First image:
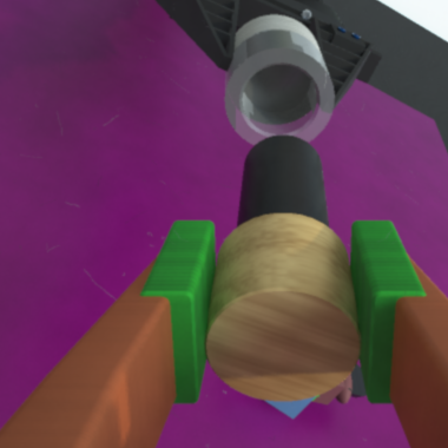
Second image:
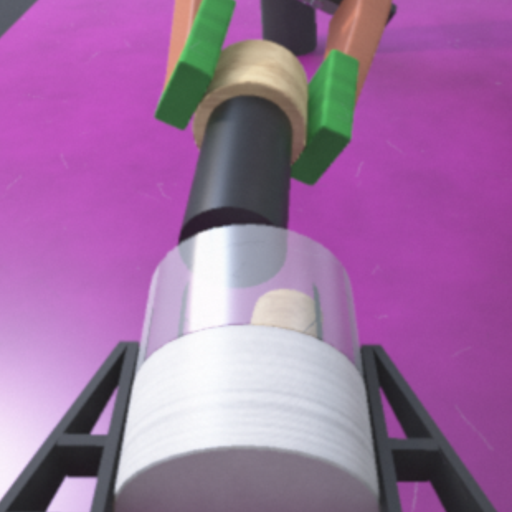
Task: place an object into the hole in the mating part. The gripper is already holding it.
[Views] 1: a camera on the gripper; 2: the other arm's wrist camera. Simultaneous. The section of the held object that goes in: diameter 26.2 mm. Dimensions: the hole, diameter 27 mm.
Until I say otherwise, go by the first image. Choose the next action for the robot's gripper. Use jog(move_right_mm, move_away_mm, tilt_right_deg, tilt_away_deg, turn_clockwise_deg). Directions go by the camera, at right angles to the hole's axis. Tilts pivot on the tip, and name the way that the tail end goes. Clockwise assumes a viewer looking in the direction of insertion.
jog(2.5, -13.0, 4, 1, 0)
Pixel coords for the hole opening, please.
(279, 101)
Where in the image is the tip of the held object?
(282, 170)
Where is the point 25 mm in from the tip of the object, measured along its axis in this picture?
(282, 211)
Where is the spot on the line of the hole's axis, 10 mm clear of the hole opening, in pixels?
(281, 112)
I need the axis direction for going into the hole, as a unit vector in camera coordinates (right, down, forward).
[-0.07, -0.51, 0.86]
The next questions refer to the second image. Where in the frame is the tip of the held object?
(232, 249)
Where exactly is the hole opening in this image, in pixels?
(251, 299)
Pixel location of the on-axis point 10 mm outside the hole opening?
(251, 263)
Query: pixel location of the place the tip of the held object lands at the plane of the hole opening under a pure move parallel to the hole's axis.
(227, 339)
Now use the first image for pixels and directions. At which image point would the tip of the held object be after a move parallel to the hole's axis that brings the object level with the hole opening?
(277, 134)
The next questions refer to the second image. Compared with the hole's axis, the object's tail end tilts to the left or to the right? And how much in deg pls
4° right
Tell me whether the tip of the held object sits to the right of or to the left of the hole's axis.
left
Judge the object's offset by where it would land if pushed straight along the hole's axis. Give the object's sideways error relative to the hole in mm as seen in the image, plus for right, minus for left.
-4.5 mm
